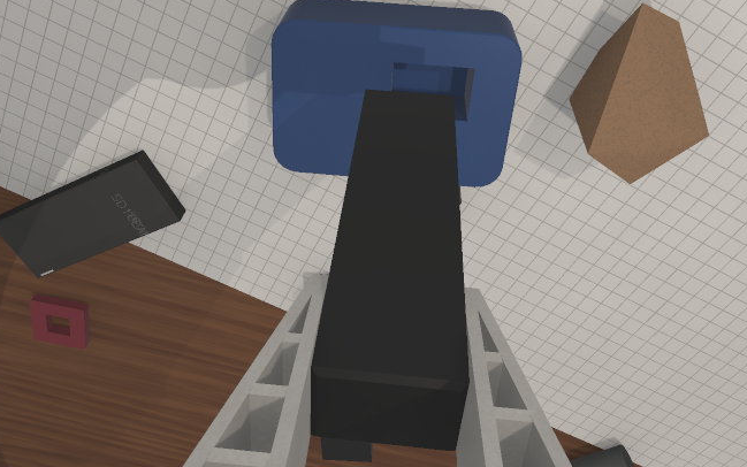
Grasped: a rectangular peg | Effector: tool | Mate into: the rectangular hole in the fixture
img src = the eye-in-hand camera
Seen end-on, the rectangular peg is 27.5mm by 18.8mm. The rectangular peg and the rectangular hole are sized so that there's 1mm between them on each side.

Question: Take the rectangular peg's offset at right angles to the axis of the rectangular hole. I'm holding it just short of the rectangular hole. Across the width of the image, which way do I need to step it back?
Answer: To the right.

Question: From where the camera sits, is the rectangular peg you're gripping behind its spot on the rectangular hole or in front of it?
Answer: In front

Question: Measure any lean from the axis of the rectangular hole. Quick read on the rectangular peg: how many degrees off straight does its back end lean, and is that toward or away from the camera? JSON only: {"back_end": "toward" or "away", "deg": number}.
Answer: {"back_end": "away", "deg": 2}
